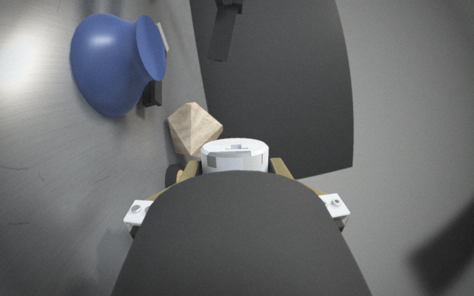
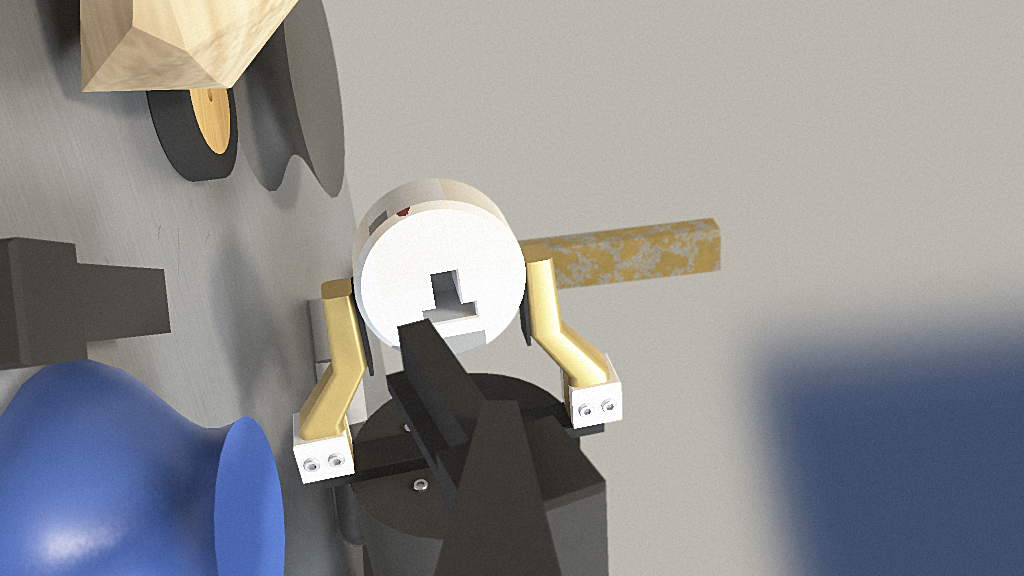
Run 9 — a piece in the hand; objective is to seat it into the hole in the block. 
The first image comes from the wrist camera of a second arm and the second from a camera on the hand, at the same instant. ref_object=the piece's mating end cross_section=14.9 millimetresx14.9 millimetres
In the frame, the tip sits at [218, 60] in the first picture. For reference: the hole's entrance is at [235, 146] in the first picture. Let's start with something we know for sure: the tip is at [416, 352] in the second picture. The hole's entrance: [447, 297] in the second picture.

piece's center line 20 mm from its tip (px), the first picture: [222, 37]
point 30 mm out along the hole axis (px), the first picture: [234, 103]
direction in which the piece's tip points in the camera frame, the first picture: [-0.18, 0.93, 0.31]
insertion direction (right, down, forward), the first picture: [0.03, 0.97, 0.26]
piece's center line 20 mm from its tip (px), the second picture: [447, 399]
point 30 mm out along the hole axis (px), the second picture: [460, 344]
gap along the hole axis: 65 mm
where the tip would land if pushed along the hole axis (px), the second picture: [396, 244]
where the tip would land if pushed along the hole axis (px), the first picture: [220, 140]
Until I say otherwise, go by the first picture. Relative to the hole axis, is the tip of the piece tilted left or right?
left
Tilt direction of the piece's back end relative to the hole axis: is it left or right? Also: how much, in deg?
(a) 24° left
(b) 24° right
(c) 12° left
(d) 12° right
d
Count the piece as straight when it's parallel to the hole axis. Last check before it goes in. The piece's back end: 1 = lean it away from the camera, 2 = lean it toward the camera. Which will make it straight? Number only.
1
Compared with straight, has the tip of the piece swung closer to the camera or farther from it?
farther
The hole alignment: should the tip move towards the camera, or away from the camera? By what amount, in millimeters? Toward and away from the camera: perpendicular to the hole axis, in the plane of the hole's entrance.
19 mm towards
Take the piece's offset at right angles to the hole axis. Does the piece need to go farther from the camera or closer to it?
Closer to the camera, by 19 mm.
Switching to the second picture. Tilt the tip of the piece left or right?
Right
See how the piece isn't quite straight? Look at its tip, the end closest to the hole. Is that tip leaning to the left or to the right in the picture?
Left
